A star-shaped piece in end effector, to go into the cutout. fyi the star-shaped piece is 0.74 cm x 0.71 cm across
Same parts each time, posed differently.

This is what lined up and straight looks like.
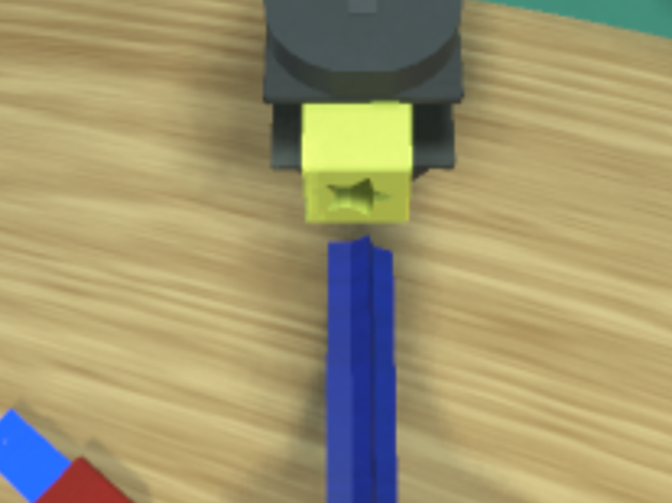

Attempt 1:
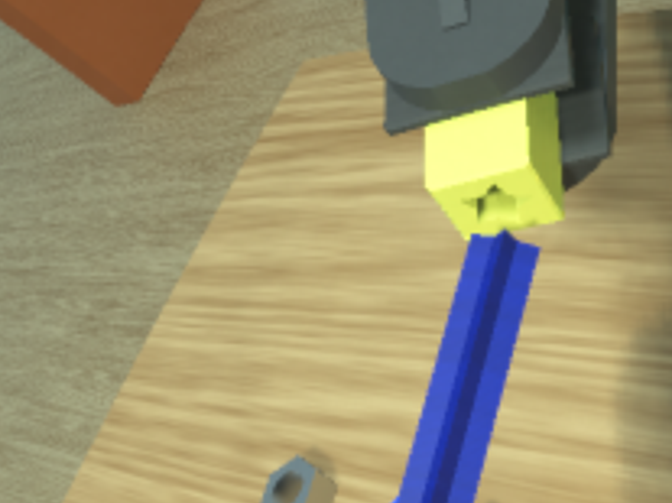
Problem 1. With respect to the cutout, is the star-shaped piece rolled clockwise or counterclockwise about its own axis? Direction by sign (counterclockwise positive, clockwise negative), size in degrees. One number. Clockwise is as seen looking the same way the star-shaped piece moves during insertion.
-2

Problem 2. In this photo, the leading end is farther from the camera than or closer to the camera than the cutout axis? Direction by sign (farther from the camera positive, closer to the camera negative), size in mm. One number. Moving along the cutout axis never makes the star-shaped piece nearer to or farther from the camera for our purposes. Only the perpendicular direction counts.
-1.9

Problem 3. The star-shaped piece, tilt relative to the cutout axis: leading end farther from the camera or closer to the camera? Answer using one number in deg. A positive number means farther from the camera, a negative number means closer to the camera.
-8

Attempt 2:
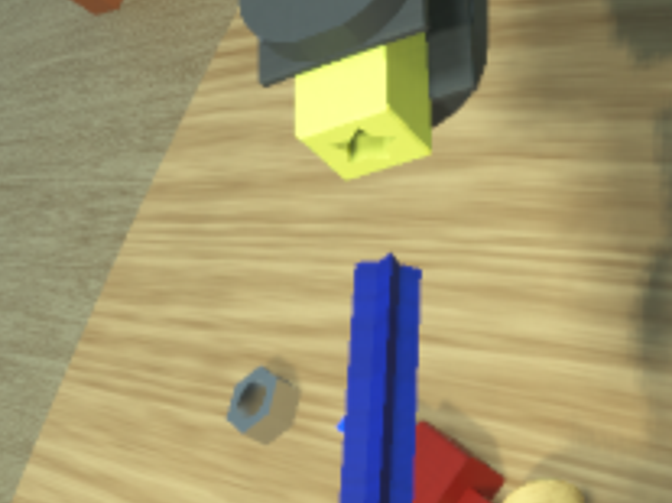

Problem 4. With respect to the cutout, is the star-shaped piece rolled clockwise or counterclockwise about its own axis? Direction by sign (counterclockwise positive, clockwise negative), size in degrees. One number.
-17

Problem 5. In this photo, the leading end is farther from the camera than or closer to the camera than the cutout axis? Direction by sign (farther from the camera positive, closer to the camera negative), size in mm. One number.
1.3

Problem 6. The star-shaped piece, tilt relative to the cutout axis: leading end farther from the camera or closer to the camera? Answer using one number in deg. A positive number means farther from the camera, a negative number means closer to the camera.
7

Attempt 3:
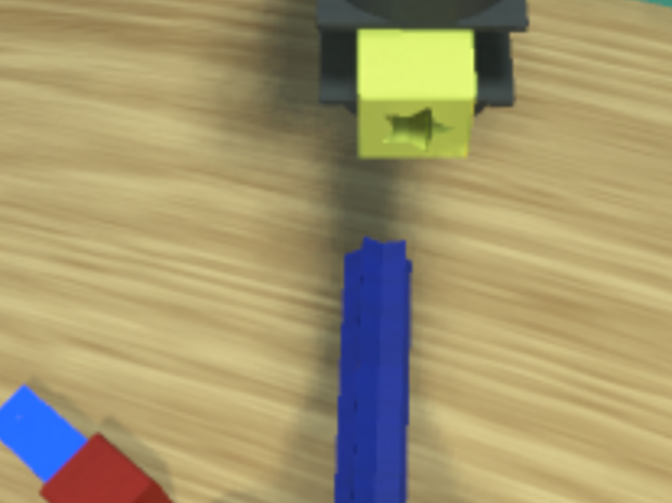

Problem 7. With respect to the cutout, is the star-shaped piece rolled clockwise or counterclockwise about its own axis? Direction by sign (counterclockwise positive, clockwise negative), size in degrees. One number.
-26

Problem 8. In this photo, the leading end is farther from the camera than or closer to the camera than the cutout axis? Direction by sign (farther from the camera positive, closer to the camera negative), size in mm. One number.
10.7

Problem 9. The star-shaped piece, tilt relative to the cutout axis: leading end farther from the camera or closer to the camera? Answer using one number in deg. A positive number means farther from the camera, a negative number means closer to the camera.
0

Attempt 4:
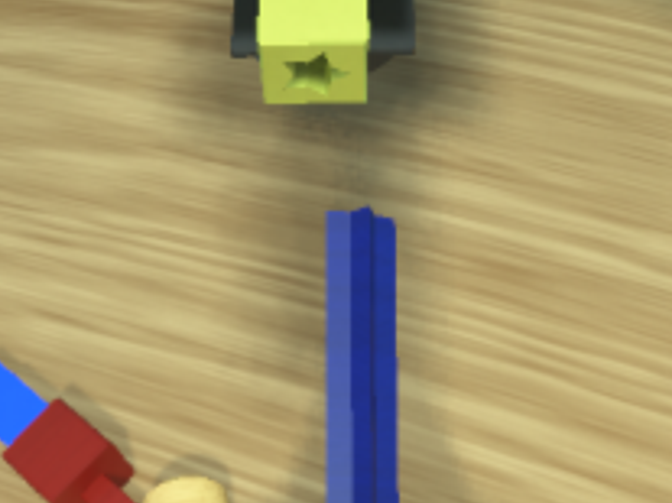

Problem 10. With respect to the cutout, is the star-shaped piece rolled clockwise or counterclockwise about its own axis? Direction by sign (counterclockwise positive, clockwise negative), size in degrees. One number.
0

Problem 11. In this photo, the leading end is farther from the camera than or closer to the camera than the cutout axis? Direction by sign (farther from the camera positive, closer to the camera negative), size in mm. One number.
-0.5

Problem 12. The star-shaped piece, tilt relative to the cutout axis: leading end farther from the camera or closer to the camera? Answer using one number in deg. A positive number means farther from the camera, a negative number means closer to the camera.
-10

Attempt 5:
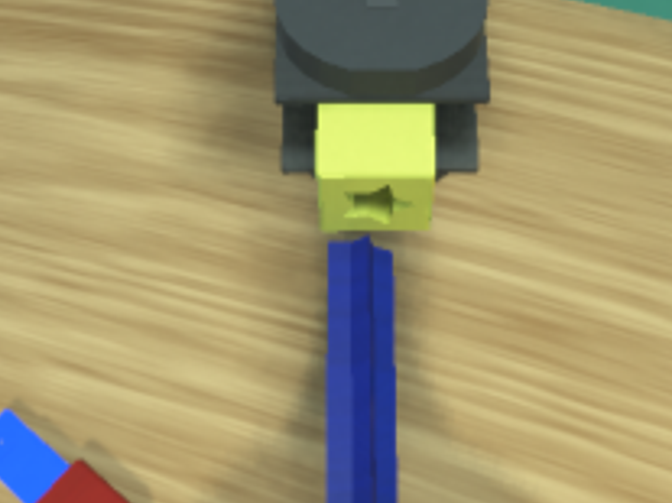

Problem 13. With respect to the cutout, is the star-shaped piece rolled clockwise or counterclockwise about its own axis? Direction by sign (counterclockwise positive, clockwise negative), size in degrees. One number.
0

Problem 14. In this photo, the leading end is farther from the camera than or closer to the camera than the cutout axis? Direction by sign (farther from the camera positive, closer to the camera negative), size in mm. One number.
7.9

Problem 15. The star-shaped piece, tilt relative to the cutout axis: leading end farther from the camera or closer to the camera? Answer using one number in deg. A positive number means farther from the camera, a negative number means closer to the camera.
1

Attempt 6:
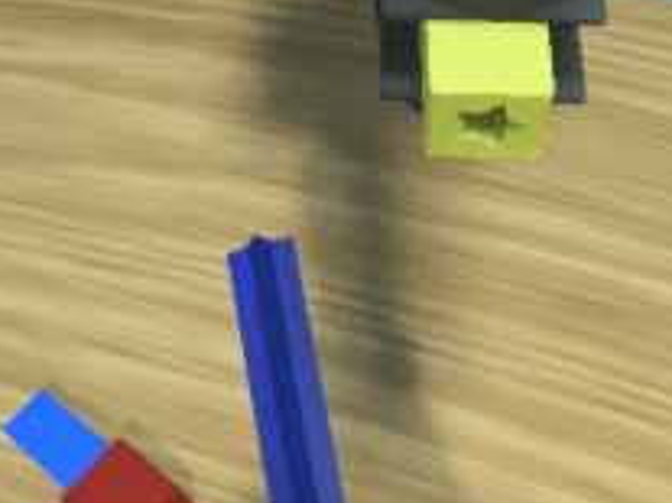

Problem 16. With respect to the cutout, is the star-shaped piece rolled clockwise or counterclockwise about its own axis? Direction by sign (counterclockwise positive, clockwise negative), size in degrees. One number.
28

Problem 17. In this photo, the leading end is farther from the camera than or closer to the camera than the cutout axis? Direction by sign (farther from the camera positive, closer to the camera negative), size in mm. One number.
15.2

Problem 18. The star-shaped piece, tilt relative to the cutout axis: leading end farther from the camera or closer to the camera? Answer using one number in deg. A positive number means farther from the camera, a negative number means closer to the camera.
-3

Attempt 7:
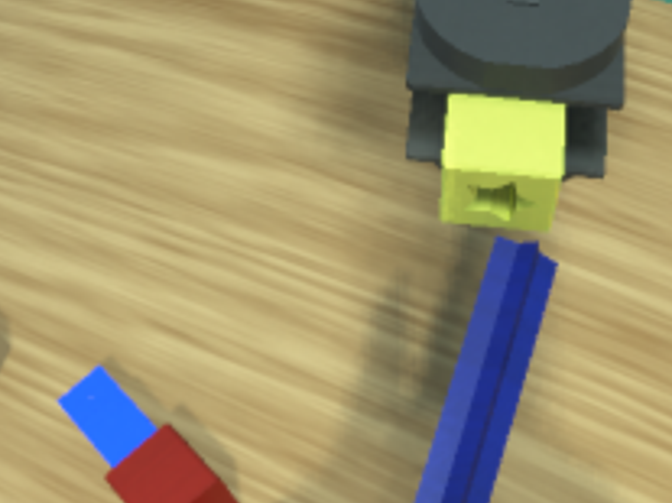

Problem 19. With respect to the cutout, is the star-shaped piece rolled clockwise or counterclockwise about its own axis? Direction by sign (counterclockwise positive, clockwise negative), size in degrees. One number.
-2

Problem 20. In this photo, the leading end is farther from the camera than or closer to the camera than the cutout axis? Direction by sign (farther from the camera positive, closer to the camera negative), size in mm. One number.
7.0

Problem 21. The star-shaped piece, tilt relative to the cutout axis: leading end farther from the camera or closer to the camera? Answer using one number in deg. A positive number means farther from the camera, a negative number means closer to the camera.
-2
